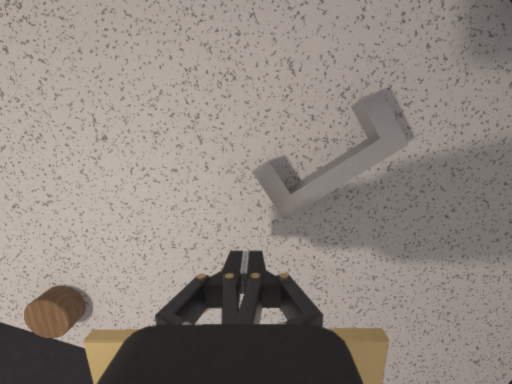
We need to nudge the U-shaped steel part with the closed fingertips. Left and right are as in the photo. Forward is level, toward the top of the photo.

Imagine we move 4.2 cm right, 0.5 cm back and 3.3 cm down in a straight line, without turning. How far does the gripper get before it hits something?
All the way
